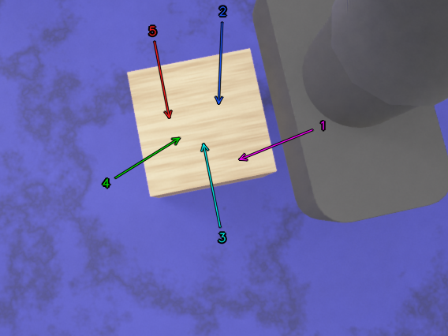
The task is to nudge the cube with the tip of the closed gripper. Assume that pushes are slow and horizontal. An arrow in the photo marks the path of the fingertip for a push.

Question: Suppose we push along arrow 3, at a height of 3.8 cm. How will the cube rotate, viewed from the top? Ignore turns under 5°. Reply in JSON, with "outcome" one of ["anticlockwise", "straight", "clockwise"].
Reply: {"outcome": "straight"}
